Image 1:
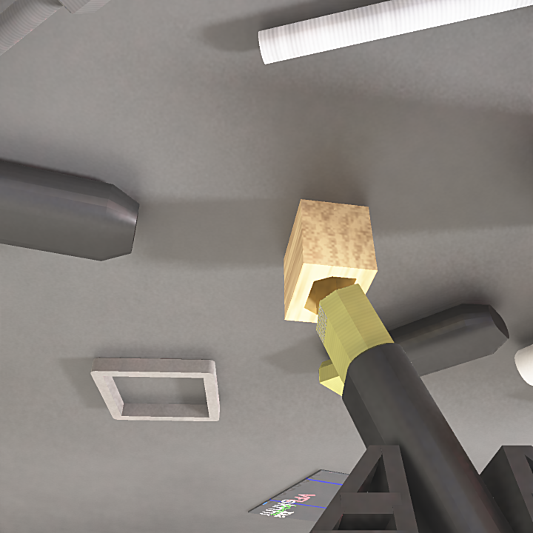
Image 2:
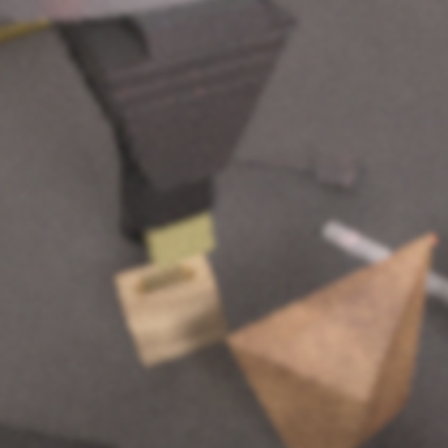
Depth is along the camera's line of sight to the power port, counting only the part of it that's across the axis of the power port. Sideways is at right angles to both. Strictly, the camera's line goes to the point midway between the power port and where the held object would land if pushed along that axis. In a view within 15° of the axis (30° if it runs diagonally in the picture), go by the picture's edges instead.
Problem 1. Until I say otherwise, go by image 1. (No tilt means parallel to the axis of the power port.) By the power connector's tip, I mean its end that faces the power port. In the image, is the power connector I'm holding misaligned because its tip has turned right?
No

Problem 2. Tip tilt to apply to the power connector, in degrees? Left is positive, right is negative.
-21°

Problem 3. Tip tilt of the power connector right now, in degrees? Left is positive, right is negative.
+21°

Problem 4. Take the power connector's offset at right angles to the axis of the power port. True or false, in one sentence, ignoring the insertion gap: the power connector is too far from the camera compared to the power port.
False, it is not too far from the camera.

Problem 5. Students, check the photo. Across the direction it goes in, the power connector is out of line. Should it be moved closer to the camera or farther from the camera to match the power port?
Farther

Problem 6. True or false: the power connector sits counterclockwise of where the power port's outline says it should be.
True.

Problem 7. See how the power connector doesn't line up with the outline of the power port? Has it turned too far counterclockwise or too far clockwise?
counterclockwise

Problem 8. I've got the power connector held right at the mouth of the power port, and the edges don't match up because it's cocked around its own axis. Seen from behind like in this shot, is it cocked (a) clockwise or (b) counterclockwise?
b

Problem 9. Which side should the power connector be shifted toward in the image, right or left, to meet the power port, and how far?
Left, 1 mm
